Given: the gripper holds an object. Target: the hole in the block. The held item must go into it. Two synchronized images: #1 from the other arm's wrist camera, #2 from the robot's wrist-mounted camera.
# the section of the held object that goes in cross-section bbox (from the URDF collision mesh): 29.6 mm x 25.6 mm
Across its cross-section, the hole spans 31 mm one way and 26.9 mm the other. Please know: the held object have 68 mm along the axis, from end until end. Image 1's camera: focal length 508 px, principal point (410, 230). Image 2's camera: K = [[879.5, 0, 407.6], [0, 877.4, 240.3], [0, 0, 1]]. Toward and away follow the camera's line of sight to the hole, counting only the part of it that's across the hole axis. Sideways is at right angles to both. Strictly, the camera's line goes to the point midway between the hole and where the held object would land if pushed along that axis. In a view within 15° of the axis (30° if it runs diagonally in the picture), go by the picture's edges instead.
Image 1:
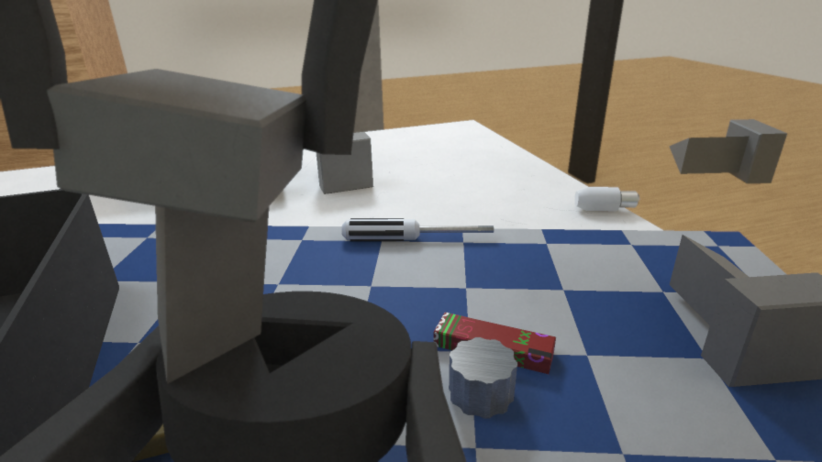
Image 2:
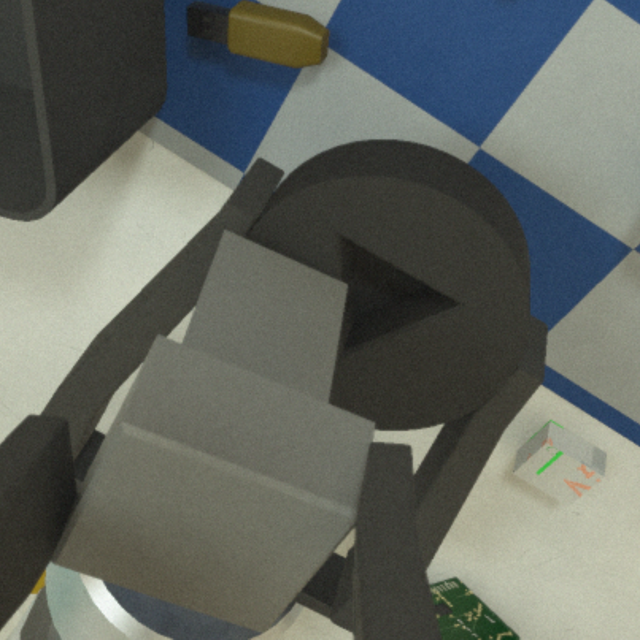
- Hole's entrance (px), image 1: (289, 335)
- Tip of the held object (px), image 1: (196, 342)
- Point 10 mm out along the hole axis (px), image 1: (288, 304)
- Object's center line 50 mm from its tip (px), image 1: (198, 166)
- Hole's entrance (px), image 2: (380, 300)
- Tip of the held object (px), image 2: (272, 283)
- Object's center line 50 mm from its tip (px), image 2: (223, 458)
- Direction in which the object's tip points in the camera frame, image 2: [0.05, -0.58, 0.81]
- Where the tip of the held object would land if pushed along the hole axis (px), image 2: (273, 280)
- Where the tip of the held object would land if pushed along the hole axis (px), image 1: (197, 347)

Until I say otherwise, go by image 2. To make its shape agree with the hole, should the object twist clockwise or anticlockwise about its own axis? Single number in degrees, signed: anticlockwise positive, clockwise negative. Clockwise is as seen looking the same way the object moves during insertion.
-2

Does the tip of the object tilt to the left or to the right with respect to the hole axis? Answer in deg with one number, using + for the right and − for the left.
-6

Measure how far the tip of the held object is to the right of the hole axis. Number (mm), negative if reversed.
-24

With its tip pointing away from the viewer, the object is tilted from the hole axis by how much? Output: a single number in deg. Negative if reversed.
-5

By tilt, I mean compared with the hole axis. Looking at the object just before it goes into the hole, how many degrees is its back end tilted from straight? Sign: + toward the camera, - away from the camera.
-5°

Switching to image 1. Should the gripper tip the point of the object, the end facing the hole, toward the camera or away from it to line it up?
Toward the camera
